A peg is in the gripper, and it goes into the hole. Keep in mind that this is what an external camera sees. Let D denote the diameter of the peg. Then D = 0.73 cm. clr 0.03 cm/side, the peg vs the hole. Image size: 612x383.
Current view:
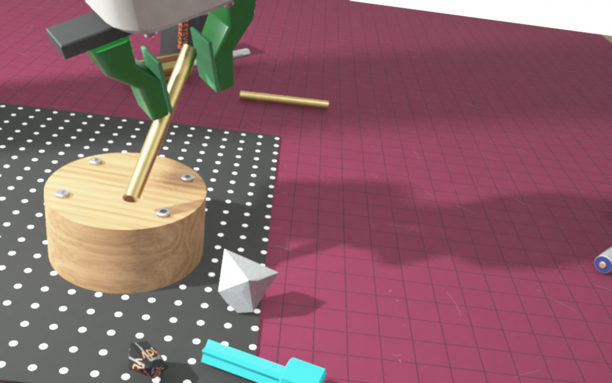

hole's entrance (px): [132, 197]
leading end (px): [132, 195]
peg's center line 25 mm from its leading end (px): [153, 143]
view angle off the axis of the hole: 60 degrees
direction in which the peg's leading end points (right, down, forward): [-0.36, 0.93, -0.02]
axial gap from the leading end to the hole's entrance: 10 mm
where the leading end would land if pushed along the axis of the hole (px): [132, 215]
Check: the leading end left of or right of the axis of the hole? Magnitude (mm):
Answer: 0 mm
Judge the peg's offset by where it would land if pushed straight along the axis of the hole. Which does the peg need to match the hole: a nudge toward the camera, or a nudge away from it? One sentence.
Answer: It needs a nudge away from the camera.
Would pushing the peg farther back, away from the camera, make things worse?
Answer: No
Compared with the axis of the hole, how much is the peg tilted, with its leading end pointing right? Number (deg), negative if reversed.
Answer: -21
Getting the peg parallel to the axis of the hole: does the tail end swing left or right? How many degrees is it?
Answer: 21 degrees left
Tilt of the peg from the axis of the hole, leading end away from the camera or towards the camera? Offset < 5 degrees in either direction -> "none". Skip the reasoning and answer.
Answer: towards
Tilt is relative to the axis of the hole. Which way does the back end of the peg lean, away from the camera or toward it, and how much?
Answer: Away from the camera, 25 degrees.
